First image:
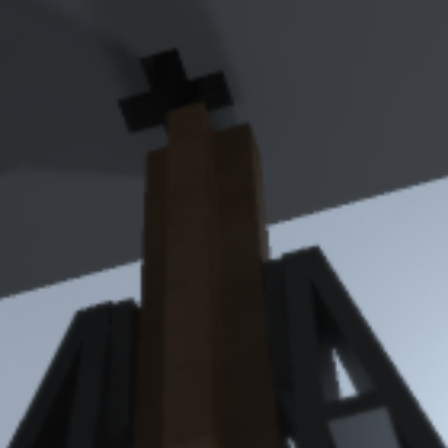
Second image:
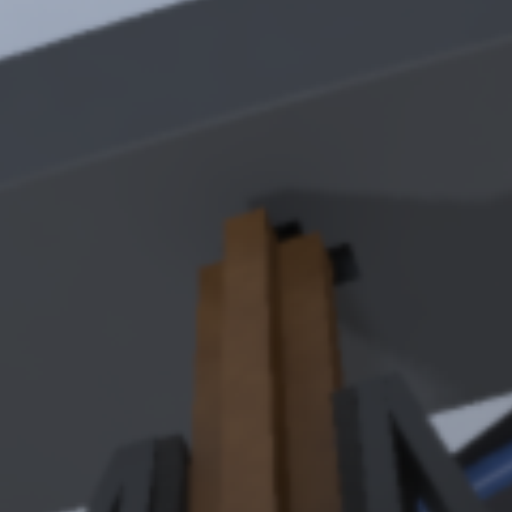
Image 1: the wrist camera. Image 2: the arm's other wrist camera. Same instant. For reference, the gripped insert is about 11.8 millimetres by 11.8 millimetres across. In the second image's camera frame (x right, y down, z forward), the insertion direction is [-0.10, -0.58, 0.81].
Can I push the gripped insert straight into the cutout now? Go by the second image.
No. Tilt the gripped insert's back end 2.3 degrees away from the viewer, pivoting on its tip. Move the gripped insert 3 mm to the right and 4 mm away from the viewer. Then guide it straight in.
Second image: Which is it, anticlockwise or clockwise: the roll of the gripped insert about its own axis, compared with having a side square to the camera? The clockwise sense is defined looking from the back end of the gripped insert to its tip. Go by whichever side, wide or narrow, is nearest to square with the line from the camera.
anticlockwise
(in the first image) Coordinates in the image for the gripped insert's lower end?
[203, 149]
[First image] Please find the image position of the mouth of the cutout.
[175, 102]
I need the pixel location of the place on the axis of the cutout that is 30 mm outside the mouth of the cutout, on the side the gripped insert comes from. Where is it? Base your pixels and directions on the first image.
[170, 237]
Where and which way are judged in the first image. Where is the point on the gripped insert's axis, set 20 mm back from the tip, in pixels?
[206, 246]
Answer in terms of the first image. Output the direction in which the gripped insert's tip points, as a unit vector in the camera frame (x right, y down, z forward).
[-0.09, -0.55, 0.83]
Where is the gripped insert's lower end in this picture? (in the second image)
[265, 263]
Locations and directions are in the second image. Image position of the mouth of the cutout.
[295, 277]
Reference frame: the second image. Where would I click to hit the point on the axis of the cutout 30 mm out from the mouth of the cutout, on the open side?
[311, 468]
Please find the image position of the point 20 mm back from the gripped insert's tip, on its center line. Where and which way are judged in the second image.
[268, 379]
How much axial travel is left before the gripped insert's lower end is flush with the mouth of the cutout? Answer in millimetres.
4 mm
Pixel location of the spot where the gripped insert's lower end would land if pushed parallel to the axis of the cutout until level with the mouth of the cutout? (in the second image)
[264, 243]
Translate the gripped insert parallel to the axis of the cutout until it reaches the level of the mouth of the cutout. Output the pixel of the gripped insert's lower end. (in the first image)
[203, 134]
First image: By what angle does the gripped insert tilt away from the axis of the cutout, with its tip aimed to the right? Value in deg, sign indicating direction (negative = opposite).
-0.8
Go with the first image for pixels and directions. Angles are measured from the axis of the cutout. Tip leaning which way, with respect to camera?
Toward the camera.
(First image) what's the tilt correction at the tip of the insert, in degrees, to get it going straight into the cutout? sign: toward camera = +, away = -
-2.3°
